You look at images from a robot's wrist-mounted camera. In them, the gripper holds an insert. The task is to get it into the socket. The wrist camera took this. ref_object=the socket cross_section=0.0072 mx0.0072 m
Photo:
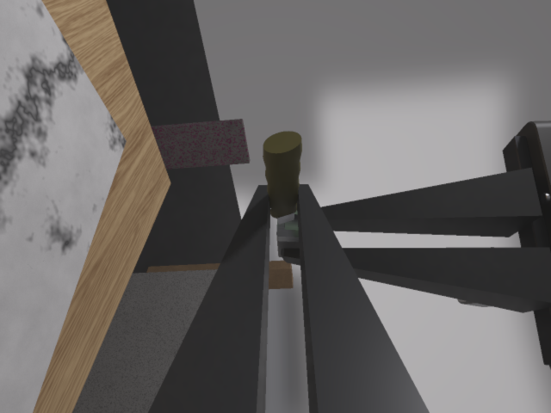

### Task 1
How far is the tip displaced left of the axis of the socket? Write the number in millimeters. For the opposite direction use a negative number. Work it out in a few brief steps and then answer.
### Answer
Tip at [283, 215], socket at [292, 221]
Gap along the axis ≈ 9.3 mm
Pushed straight in, it lands at [284, 222]
Its miss has a component of 8.9 px left
Scale that way ≈ 2.27 px/mm
Offset = 8.9 / 2.27 = 3.9 mm
Answer: 3.9

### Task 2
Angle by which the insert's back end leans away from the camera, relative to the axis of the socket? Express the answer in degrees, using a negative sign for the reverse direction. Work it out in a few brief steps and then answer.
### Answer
If it were straight, the insert would be seen about 20° from end-on
It's seen about 18° from end-on
Its back end leans 20 - 18 = 2° towards the camera, so its tip points away from the camera
Answer: -2

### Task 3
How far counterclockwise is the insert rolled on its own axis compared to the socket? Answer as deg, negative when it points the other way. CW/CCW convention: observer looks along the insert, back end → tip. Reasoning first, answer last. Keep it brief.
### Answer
Across its tip, its midline runs from [276, 217] to [291, 212]
Matched to the socket, that would run from [275, 214] to [291, 215]
So it's rolled about 21° counterclockwise
Answer: 21

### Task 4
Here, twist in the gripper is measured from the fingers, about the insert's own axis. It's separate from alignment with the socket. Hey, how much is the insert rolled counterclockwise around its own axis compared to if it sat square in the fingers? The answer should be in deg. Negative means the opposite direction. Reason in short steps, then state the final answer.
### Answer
Across its tip, its midline runs from [276, 217] to [291, 212]
Square in the fingers, that would run from [275, 215] to [291, 214]
So it's rolled about 17° counterclockwise
Answer: 17

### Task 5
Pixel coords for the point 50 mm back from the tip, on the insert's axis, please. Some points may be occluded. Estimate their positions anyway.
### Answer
[282, 160]

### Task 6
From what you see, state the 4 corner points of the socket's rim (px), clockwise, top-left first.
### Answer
[285, 213], [301, 214], [300, 230], [284, 229]

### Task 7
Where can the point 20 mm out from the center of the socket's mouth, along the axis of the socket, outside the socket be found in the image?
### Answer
[293, 204]

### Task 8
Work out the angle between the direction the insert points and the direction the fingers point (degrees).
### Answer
55°

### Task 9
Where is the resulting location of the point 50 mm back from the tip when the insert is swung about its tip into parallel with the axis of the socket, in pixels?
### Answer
[282, 154]

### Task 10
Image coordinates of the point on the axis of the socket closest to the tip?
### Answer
[293, 214]
